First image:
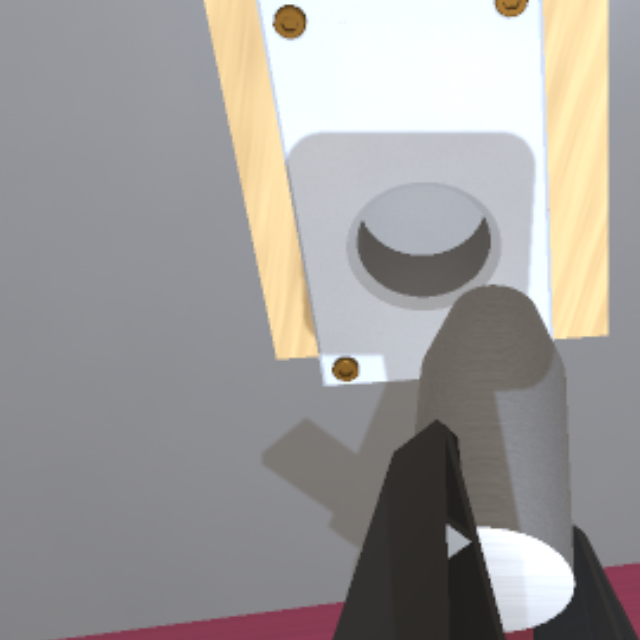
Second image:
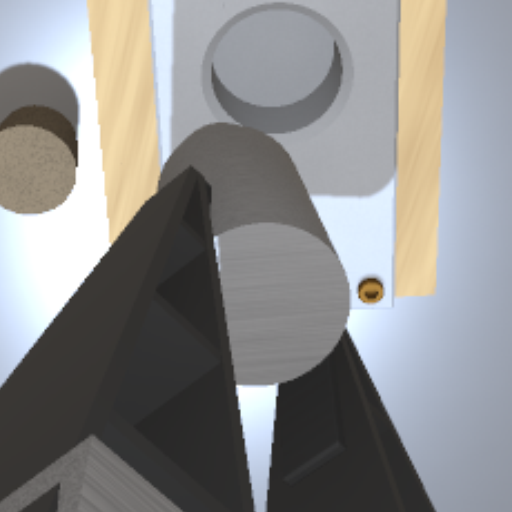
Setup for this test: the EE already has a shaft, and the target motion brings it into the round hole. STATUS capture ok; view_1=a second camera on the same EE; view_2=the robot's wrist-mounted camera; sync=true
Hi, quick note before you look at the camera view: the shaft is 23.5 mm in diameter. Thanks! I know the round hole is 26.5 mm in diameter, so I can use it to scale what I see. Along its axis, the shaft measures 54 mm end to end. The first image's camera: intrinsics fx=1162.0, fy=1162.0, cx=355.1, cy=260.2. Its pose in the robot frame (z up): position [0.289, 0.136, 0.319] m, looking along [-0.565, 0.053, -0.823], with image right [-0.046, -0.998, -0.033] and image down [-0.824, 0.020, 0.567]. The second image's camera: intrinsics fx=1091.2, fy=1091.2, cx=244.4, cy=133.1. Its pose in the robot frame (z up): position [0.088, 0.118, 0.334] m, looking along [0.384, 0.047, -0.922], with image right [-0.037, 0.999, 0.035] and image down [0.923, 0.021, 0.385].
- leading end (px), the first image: (494, 318)
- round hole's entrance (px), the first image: (423, 248)
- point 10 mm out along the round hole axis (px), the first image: (424, 278)
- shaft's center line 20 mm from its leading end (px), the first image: (491, 402)
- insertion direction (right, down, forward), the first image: [0.03, -0.57, 0.82]
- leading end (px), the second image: (220, 163)
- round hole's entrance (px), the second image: (277, 76)
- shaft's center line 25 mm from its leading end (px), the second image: (236, 219)
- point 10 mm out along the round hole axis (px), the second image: (280, 94)
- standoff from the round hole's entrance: 30.4 mm
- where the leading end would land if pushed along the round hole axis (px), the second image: (218, 101)
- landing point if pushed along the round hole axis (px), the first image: (483, 223)
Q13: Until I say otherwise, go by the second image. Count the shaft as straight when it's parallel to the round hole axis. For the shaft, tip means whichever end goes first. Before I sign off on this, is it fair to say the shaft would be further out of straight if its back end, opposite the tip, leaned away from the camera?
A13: No
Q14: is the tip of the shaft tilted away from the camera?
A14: yes
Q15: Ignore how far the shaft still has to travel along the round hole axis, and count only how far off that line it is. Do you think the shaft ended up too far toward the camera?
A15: No
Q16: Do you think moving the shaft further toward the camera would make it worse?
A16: No
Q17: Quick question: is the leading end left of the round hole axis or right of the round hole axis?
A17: left
